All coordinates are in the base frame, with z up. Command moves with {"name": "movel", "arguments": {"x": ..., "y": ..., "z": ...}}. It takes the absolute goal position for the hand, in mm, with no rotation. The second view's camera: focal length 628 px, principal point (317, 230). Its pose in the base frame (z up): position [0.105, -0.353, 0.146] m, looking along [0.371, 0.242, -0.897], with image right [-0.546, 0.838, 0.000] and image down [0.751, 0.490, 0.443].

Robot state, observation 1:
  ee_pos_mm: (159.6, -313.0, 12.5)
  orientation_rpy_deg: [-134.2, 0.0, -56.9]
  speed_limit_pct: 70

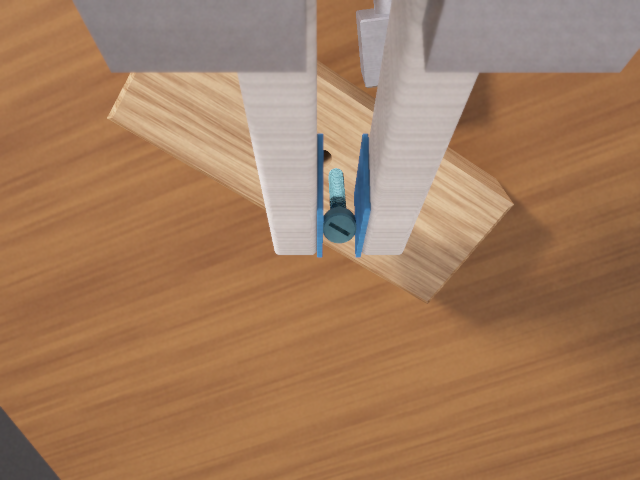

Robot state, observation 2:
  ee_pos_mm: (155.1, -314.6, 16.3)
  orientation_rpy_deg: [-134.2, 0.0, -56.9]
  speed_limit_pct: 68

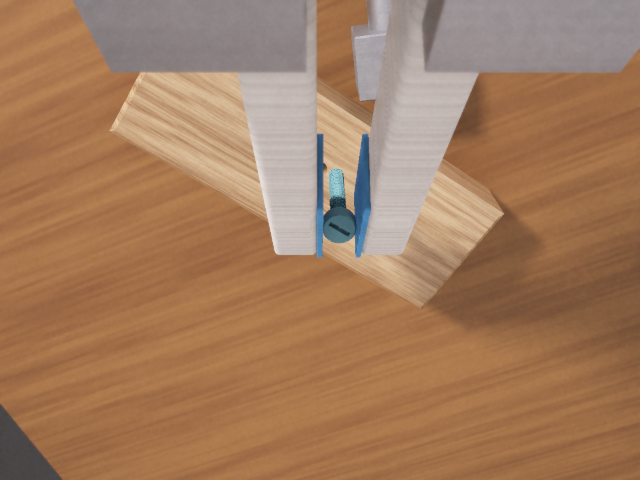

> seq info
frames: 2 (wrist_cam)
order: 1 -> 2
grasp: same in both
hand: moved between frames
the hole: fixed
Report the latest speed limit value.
68%
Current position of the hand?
(155.1, -314.6, 16.3)
